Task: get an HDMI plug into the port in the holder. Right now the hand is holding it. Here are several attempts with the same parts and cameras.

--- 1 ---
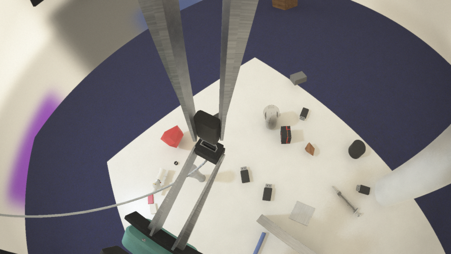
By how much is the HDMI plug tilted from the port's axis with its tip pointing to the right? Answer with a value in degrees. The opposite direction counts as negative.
0
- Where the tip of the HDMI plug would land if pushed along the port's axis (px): (209, 145)

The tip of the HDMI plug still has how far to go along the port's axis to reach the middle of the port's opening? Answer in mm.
Hard to tell at this size: probably 0 to 14 mm. A closer look would settle it.

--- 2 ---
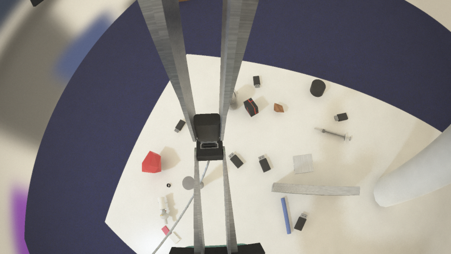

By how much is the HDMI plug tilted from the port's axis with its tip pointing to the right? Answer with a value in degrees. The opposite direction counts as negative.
0
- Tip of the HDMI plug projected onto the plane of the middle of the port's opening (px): (209, 145)

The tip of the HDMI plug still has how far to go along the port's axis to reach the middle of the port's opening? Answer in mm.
Hard to tell at this size: probably 0 to 13 mm. A closer look would settle it.

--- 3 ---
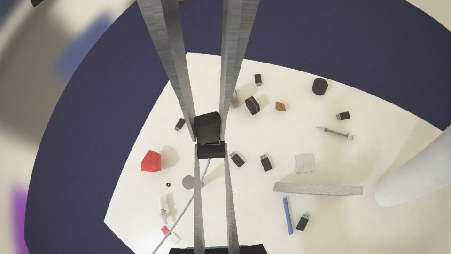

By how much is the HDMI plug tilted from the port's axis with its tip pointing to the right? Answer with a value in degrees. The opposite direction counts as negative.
-1
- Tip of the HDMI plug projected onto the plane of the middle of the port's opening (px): (208, 141)
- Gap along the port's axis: 2.3 mm

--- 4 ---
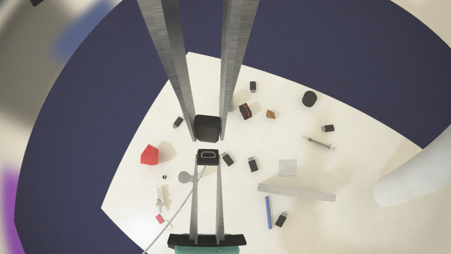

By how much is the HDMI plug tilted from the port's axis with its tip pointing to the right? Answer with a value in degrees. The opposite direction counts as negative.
+2
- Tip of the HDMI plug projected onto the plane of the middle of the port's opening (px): (206, 154)

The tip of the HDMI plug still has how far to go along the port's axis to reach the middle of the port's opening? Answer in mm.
Hard to tell from nearly end-on: probably 33 to 54 mm. A look from the side would settle it.

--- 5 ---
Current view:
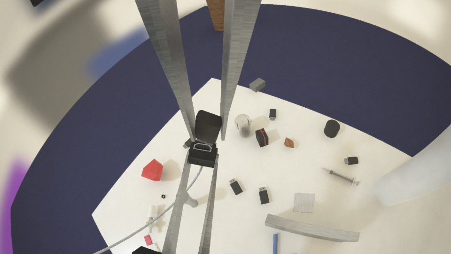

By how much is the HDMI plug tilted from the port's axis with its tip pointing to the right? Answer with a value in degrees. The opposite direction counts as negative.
-5
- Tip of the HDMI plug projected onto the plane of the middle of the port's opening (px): (205, 147)
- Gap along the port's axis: 10.6 mm

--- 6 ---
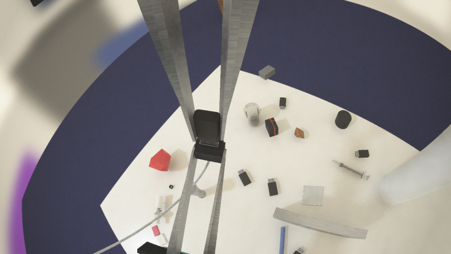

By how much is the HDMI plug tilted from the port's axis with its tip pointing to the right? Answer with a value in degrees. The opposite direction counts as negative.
0
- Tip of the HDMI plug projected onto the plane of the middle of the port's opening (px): (209, 142)
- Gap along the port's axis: 0.2 mm

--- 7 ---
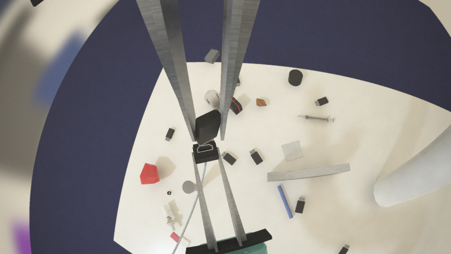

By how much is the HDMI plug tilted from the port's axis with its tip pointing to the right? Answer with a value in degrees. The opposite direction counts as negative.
-7
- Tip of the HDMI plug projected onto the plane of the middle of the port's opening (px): (207, 152)

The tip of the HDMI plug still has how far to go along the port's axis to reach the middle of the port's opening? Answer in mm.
Hard to tell at this size: probably 13 to 32 mm. A closer look would settle it.

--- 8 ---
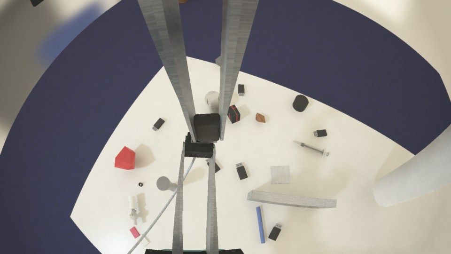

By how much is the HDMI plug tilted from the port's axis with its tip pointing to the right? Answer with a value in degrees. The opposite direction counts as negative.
+10
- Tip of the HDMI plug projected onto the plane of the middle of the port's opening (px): (208, 141)
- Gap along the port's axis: 1.6 mm
